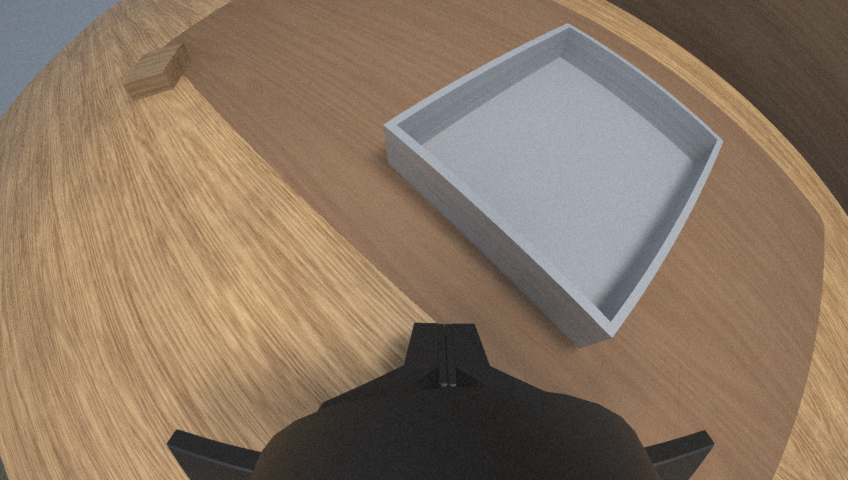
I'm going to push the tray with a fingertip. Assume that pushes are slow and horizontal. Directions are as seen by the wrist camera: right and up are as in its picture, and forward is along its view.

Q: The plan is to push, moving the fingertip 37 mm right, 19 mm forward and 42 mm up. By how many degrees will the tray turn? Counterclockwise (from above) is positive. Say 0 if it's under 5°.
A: 0

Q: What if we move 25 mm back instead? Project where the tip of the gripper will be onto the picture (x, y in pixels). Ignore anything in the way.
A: [448, 367]

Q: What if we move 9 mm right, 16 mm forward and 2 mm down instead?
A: [463, 335]
